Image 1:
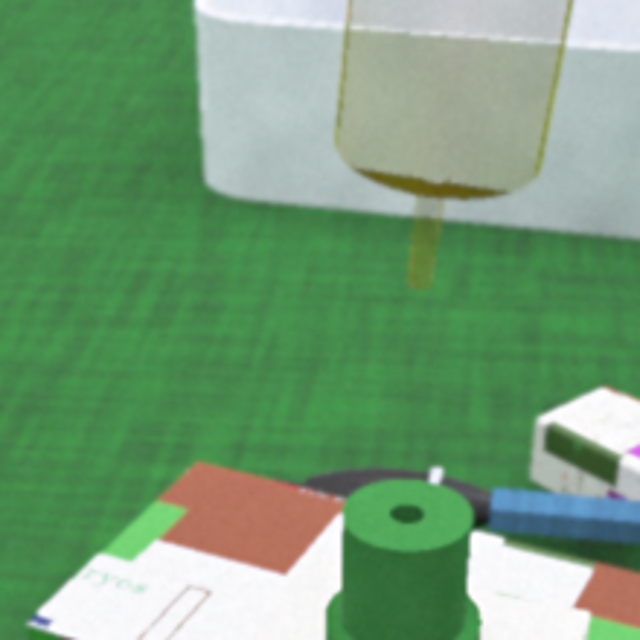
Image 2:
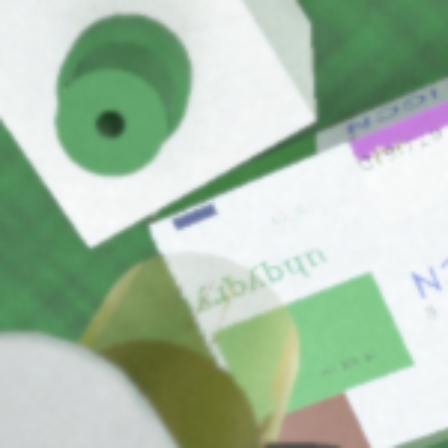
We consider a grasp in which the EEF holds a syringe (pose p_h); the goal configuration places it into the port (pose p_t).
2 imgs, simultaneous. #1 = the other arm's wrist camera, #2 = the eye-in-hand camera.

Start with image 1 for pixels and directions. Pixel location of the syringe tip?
[418, 284]

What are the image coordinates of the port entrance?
[407, 513]

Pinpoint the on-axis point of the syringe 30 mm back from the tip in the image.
[455, 27]

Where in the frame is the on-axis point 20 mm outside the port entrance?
[413, 354]

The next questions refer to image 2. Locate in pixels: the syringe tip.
[222, 286]

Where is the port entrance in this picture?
[110, 124]

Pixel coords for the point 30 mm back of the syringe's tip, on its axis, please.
[172, 400]

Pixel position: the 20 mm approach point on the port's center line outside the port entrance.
[91, 175]

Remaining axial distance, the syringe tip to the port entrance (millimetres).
18.3 mm

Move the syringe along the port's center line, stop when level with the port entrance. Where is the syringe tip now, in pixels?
[228, 231]

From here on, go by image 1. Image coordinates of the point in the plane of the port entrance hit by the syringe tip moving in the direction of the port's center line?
[412, 421]

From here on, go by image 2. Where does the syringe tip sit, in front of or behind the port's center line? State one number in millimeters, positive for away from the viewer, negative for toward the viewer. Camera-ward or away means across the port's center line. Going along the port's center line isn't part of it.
11.4

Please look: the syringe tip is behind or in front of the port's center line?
behind

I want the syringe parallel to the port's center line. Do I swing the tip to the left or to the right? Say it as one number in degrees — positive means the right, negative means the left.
-7.7

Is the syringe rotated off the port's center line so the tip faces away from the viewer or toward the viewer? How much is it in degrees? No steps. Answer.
toward, 1.5°

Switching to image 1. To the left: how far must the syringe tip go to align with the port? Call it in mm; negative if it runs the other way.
0.2

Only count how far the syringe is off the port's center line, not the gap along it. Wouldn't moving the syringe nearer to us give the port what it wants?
Yes

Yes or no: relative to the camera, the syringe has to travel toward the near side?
Yes
